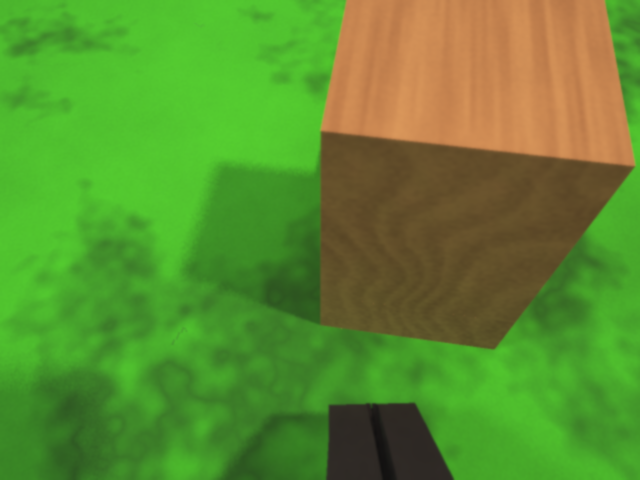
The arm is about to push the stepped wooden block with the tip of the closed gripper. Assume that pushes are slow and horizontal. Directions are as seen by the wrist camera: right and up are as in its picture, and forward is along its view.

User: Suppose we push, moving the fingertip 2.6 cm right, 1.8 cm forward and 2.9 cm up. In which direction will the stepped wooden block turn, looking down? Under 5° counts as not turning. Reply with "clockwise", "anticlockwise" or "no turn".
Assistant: anticlockwise
